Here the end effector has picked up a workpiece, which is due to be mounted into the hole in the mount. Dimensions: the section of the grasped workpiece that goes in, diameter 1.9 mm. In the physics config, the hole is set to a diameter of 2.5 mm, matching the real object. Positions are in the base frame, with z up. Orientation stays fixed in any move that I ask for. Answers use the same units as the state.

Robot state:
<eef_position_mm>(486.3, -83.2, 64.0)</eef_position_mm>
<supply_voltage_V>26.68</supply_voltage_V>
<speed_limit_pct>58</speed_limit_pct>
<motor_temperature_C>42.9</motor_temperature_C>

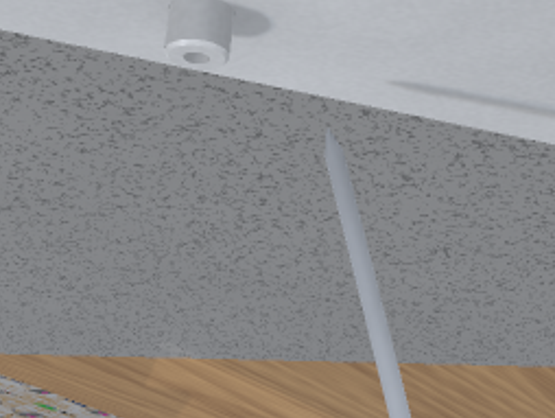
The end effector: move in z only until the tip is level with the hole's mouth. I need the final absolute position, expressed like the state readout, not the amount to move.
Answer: (486.3, -83.2, 62.0)
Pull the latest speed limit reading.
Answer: 58%
